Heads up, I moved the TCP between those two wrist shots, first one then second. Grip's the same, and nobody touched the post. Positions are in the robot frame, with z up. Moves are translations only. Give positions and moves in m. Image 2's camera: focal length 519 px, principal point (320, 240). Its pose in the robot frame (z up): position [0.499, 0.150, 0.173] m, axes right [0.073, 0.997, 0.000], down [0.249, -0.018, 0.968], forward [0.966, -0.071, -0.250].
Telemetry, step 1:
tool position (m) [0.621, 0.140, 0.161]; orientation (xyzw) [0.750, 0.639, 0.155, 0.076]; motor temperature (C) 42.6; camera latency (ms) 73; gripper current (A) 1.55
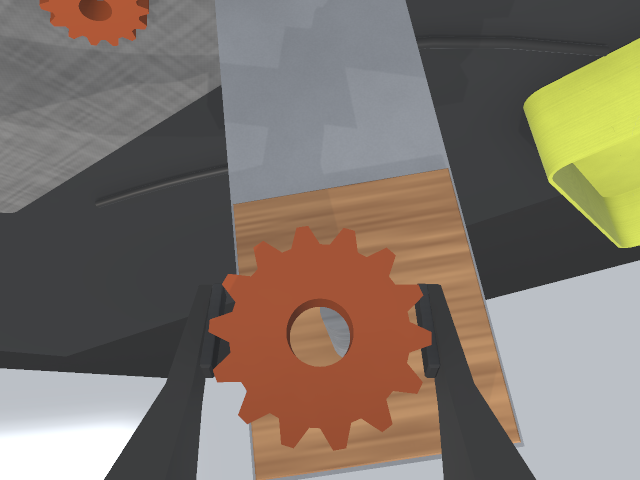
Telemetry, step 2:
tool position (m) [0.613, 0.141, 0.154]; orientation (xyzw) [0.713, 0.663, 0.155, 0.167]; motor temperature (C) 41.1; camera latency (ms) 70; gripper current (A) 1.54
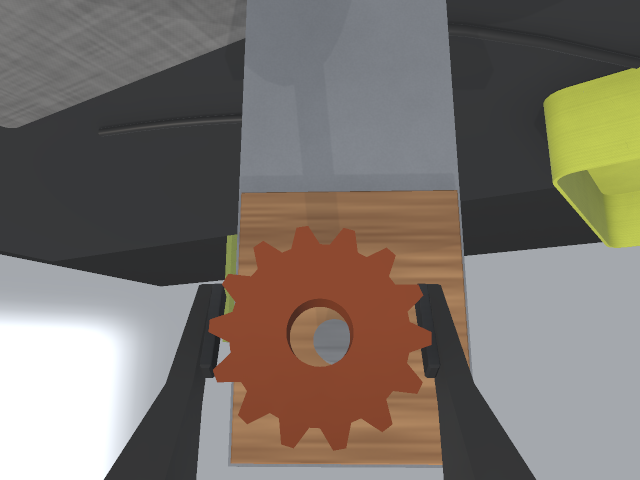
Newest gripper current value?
1.54 A
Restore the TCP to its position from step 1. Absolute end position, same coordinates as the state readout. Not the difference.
[0.621, 0.140, 0.161]
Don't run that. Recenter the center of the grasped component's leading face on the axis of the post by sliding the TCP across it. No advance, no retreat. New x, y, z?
[0.613, 0.144, 0.154]
